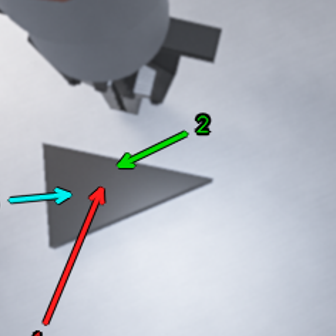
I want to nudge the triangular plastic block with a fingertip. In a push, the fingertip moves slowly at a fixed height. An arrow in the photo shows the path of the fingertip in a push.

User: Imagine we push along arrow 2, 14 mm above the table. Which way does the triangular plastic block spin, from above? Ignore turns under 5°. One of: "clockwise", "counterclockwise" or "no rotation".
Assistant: no rotation
